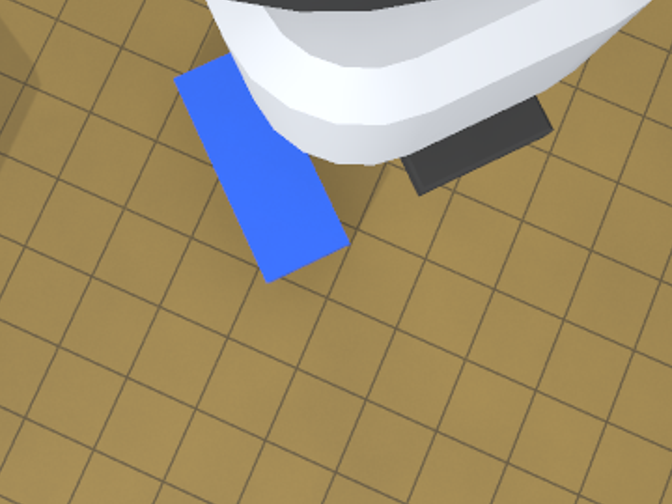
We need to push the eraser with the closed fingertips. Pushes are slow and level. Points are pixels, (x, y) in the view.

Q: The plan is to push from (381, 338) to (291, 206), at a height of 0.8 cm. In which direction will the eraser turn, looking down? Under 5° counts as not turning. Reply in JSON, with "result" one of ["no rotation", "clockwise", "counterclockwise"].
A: {"result": "no rotation"}
